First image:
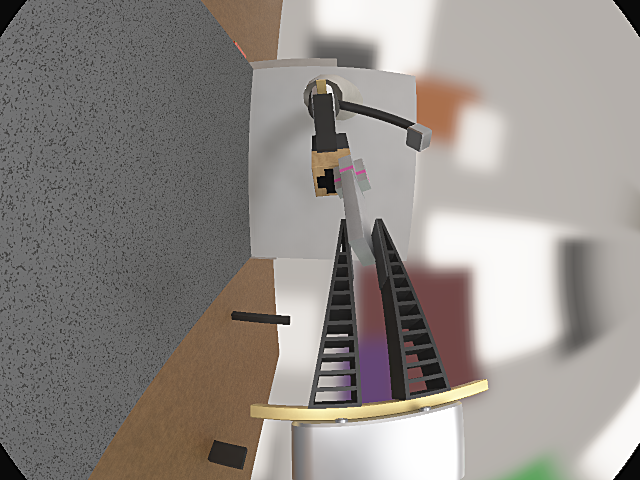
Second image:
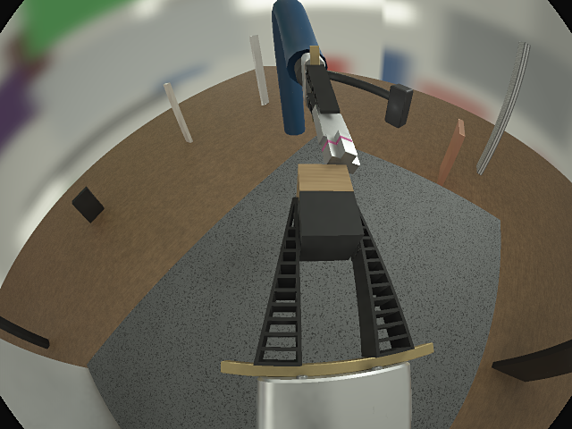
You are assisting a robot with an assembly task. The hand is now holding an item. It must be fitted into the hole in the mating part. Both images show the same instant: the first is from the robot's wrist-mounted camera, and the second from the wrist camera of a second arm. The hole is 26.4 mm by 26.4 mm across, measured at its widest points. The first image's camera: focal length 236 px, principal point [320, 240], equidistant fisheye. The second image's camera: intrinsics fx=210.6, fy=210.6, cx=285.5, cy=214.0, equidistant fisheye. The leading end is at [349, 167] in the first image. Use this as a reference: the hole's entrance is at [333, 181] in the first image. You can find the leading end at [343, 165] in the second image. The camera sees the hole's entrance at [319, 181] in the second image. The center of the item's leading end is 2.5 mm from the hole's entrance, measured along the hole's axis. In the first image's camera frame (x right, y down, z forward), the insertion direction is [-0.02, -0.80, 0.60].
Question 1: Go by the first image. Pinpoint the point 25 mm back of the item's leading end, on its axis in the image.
[353, 188]
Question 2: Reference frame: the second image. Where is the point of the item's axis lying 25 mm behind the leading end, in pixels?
[336, 144]
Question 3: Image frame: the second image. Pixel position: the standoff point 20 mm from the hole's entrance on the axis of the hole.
[316, 162]
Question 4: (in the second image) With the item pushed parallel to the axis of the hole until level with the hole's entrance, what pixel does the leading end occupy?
[343, 167]
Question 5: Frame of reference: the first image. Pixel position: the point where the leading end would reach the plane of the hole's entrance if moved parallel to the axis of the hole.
[349, 165]
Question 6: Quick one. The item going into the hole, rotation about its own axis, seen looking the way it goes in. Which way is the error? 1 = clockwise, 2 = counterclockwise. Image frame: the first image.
2
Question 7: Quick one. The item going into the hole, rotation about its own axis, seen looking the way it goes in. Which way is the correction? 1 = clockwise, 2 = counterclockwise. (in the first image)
1
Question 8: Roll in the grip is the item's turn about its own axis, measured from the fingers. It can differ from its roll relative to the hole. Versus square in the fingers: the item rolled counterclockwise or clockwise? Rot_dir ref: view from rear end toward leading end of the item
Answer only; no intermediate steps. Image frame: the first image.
Counterclockwise
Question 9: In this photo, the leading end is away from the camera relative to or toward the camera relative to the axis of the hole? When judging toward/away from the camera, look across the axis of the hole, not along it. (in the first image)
Toward
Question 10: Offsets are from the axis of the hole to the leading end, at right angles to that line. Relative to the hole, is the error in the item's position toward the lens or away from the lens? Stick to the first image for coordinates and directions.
Toward the lens
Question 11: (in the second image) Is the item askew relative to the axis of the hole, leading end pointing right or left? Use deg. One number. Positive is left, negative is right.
0
